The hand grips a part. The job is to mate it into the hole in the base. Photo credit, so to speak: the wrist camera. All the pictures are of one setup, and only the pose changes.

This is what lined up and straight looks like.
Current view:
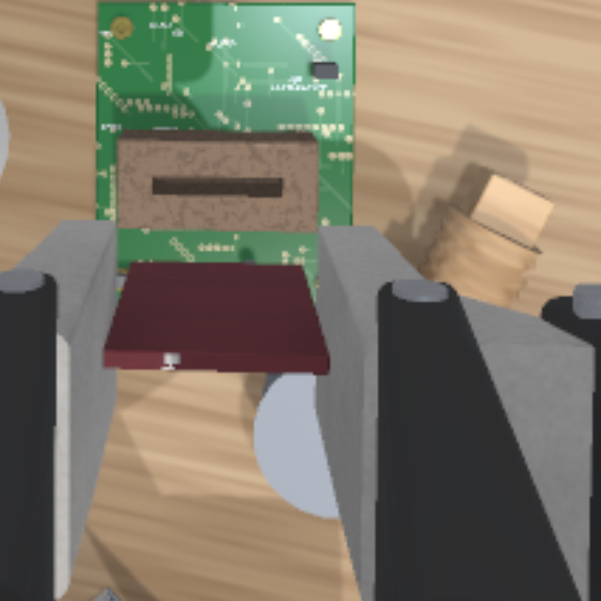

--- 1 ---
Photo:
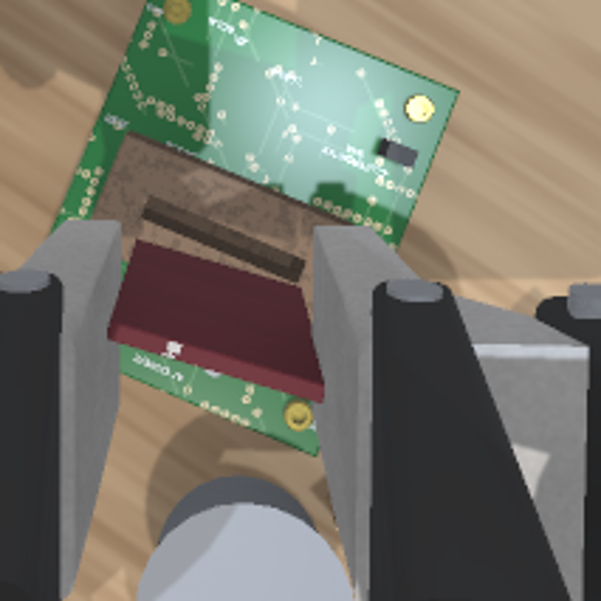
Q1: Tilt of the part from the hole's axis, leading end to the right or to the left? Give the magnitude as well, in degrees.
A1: 1° right
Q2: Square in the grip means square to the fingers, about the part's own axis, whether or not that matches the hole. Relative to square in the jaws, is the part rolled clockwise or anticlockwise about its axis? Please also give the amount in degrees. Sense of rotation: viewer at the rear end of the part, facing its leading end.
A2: 15° clockwise
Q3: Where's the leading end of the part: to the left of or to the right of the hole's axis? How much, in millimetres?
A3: 1.3 mm left
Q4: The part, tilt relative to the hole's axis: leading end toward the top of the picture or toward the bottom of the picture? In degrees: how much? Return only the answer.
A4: 6° up
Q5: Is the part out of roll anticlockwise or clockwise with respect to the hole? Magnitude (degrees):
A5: 6° anticlockwise
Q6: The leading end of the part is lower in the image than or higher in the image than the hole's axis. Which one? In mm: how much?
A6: 2.5 mm lower
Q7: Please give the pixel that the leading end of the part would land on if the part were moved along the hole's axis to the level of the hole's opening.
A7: (214, 255)

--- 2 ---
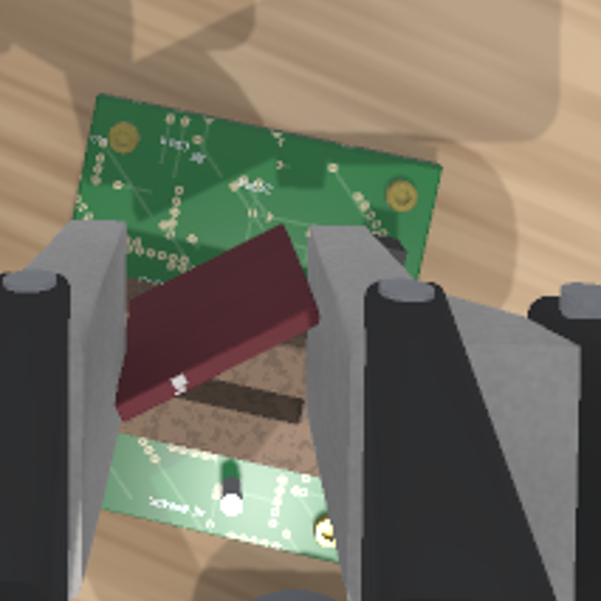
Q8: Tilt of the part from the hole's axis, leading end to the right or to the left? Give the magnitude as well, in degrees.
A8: 2° left
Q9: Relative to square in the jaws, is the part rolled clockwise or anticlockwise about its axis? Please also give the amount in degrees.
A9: 28° anticlockwise
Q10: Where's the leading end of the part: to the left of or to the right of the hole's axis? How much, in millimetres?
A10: 0.9 mm left
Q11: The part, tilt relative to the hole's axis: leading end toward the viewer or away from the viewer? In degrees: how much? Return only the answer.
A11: 1° toward
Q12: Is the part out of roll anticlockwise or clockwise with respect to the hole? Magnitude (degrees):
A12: 39° anticlockwise
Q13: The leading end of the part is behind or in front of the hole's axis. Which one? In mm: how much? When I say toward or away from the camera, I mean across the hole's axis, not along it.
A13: 18.1 mm in front
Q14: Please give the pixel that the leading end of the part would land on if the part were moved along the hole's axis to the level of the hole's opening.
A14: (209, 266)

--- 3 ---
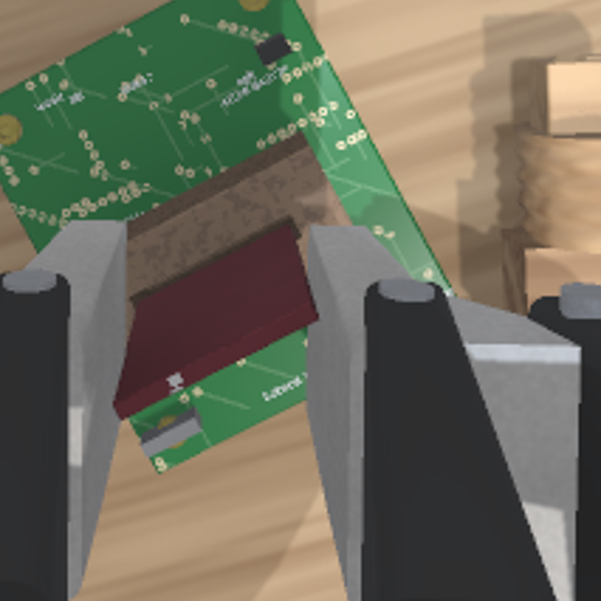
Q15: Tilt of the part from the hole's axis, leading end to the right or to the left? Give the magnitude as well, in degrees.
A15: 0°
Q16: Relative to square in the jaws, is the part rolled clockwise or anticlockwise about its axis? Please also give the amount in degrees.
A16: 29° anticlockwise
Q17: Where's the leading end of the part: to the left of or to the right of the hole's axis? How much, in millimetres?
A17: 0.2 mm right
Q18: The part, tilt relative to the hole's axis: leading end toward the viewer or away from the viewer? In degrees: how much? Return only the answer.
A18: 0°
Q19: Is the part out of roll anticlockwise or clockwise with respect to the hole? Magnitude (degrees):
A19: 0°
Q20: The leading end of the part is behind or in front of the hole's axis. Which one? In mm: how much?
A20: 0.2 mm behind
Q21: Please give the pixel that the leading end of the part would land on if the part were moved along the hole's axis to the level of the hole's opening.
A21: (216, 268)

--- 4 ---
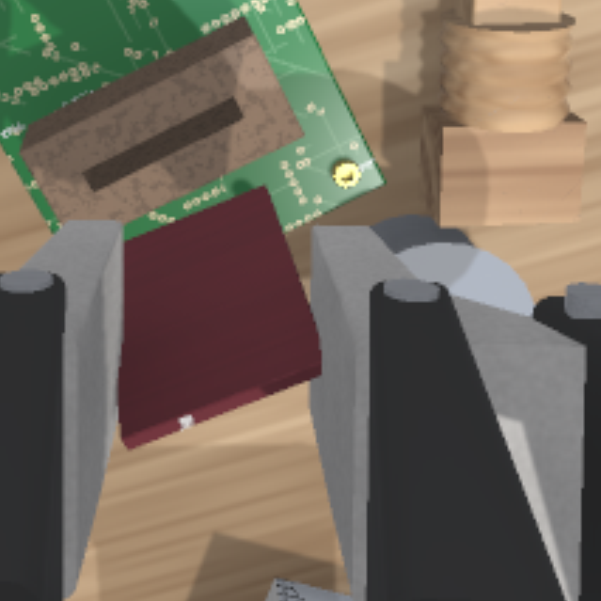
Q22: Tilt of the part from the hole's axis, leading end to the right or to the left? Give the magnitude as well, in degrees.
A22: 3° left
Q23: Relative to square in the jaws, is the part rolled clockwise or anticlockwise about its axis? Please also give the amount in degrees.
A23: 21° anticlockwise
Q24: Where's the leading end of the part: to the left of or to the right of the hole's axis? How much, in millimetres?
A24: 2.3 mm right
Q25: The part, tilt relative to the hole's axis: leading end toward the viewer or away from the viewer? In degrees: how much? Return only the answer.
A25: 14° toward
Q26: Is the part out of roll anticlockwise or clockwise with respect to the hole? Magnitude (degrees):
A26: 4° clockwise
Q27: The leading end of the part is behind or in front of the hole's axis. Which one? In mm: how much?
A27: 6.5 mm behind
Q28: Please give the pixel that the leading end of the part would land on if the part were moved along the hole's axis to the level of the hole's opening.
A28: (182, 183)

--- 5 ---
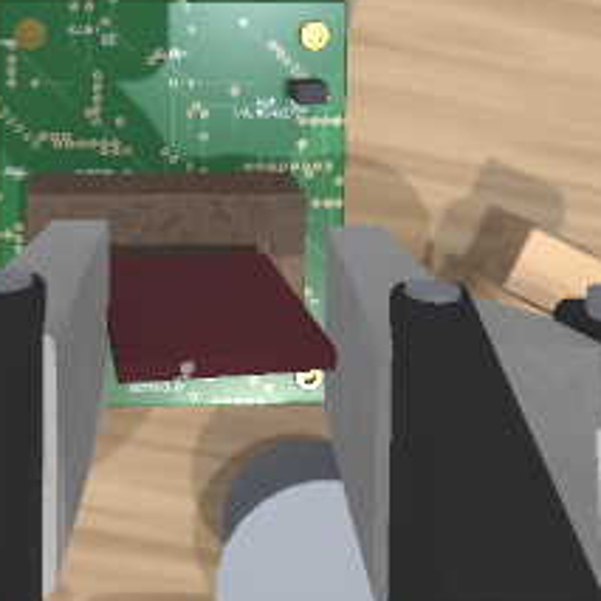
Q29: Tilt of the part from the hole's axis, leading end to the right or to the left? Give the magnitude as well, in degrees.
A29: 6° left
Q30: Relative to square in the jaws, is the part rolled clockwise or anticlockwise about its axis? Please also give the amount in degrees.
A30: 0°
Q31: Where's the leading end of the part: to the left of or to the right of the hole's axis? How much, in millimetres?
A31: 2.1 mm right
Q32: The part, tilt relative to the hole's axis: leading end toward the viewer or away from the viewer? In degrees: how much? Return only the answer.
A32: 2° toward
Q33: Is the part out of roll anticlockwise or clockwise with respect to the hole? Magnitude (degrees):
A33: 0°
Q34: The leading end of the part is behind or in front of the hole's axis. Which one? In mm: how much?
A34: 0.7 mm behind
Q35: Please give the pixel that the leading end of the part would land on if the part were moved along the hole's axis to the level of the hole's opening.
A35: (181, 260)

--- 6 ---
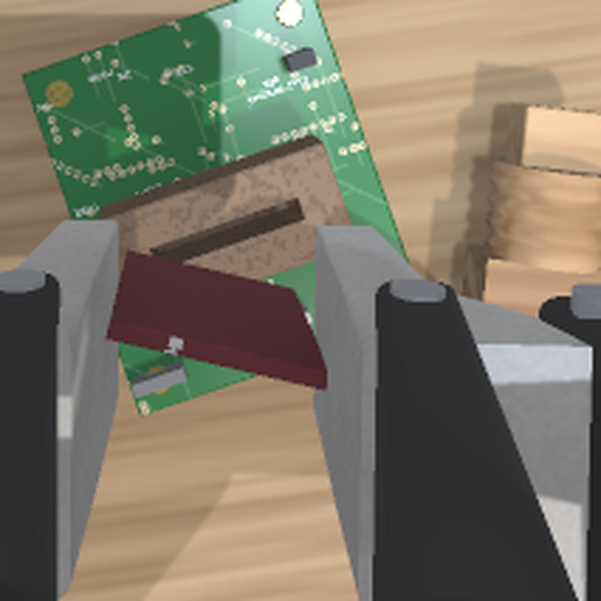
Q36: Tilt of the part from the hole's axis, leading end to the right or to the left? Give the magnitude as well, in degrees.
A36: 0°
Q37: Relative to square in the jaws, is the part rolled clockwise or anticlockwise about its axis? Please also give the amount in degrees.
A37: 12° clockwise
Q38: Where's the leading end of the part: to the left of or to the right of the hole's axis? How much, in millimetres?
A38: 3.7 mm left
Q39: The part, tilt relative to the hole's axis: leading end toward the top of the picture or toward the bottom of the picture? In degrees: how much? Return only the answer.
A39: 0°
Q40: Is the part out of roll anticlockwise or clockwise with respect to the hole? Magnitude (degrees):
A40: 32° clockwise
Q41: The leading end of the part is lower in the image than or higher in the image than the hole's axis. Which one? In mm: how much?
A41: 1.1 mm lower
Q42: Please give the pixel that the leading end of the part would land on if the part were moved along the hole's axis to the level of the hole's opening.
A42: (204, 240)

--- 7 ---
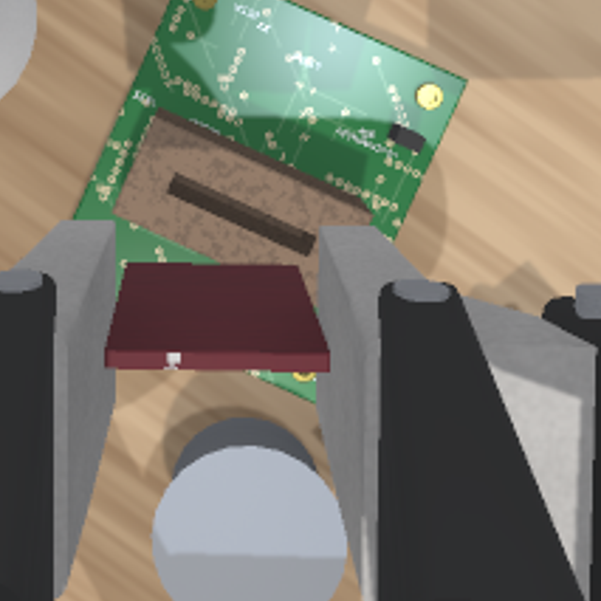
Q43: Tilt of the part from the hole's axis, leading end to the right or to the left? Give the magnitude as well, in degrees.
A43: 1° left
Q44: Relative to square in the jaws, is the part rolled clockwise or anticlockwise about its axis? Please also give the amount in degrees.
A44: 0°
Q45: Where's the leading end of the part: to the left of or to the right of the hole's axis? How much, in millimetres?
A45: 4.9 mm left
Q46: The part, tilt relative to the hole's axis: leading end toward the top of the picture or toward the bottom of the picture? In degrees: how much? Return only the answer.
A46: 1° up
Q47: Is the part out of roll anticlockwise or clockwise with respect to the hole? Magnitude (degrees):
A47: 24° anticlockwise
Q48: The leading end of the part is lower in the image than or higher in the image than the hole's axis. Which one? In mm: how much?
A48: 2.4 mm lower
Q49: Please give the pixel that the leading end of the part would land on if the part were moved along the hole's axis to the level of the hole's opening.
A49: (211, 228)
